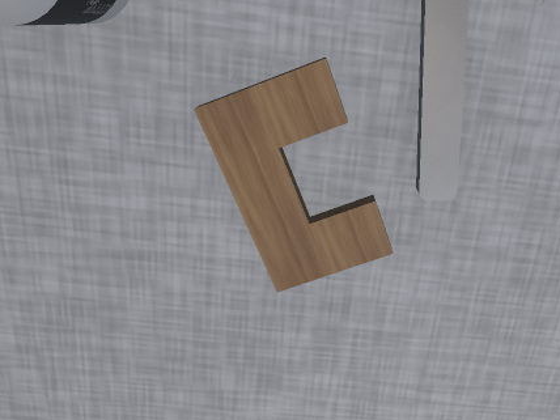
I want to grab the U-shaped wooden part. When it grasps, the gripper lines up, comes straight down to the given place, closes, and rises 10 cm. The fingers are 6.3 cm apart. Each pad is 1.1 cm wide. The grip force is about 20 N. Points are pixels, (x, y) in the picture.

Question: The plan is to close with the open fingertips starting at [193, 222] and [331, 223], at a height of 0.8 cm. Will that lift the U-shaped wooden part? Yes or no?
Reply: No
